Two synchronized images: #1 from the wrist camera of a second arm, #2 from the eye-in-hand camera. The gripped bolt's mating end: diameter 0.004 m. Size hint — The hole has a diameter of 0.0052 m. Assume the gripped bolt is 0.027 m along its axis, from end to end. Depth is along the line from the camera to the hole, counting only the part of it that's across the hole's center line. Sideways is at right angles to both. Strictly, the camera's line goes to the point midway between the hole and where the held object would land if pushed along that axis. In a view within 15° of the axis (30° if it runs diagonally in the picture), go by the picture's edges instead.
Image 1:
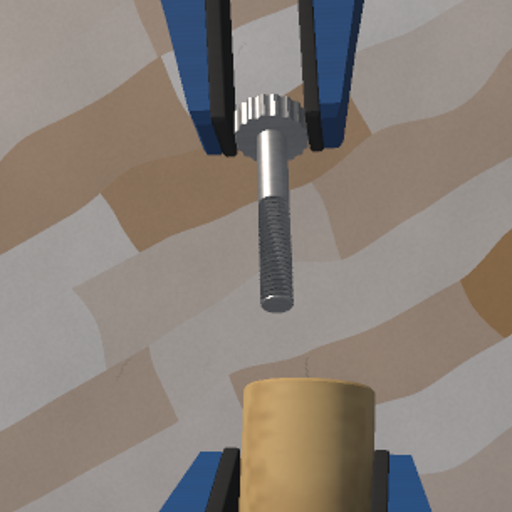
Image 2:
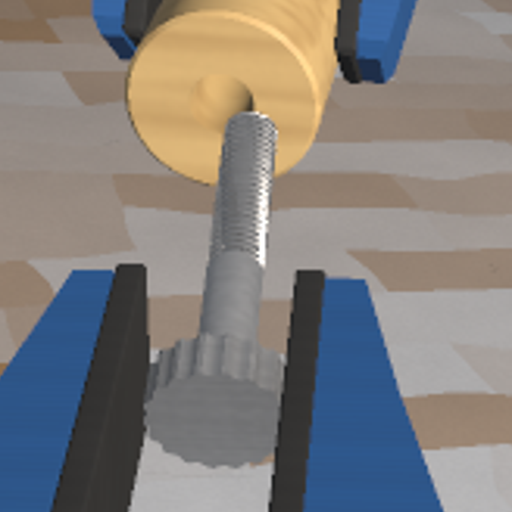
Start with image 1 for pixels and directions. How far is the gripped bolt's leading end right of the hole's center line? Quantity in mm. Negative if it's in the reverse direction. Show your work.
Tip at (277, 305), hole at (310, 388)
Gap along the axis ≈ 9.4 mm
Pushed straight in, it lands at (274, 384)
Its miss has a component of 35.6 px left
Scale that way ≈ 8.51 px/mm
Offset = 35.6 / 8.51 = 4.2 mm
Answer: -4.2
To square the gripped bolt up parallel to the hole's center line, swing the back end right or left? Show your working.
Tip at (277, 305)
20 mm back along its center line: (272, 166)
If it were straight, that would be at (282, 144)
The difference has a component of 10.0 px left
At about 8.18 px/mm, that's 10.0 / 8.18 = 1.2 mm
Its back end leans asin(1.2 / 20) = 3° that way, so its tip points right
Answer: right
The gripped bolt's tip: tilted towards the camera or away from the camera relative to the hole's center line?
towards
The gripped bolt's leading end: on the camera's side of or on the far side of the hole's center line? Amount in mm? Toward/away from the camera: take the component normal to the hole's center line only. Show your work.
Image 1: tip at (277, 305), hole at (310, 388)
Image 2: tip at (251, 129), hole at (221, 103)
Let g be the gap along the axis, d the offset away from image 1's camera, and s the offset to the right in image 1
s ≈ -4.2 mm
In image 1 it looks 9.7 mm out along the axis: 0.99 g - 0.17 d = 9.7
In image 2 it looks 1.0 mm out along the axis: 0.48 g + 0.79 d + 0.38 s = 1.0
Solving: g = 9.4 mm, d = -2.4 mm
Answer: 2.4 mm to the camera's side
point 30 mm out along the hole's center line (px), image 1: (316, 149)
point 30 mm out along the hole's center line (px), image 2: (137, 305)
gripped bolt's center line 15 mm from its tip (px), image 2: (234, 278)
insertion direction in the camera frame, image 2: [0.10, -0.47, 0.88]
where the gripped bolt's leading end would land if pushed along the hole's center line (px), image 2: (271, 75)
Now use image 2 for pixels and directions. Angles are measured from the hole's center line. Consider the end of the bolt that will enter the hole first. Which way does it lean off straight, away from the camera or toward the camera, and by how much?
Toward the camera, 13°
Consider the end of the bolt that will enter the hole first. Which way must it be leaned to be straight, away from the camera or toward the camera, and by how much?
Away from the camera, 13°
